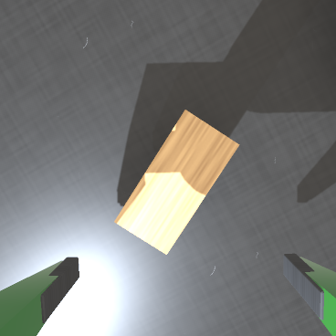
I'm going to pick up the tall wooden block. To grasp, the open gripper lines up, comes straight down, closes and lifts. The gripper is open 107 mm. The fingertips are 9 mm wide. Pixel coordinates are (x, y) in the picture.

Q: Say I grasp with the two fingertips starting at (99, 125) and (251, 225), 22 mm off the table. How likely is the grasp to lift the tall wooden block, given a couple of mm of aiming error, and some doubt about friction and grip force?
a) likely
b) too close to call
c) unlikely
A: a
